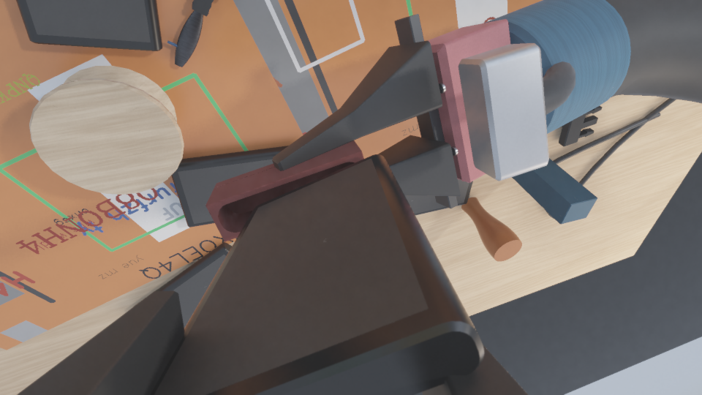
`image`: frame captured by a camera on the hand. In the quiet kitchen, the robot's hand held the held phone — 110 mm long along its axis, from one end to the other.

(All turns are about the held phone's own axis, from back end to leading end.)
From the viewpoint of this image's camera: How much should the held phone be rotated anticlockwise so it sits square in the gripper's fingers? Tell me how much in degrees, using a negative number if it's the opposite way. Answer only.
-24

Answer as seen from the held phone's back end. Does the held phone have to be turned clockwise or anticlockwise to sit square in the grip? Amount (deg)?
24 degrees clockwise

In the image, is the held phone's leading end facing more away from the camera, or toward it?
Away
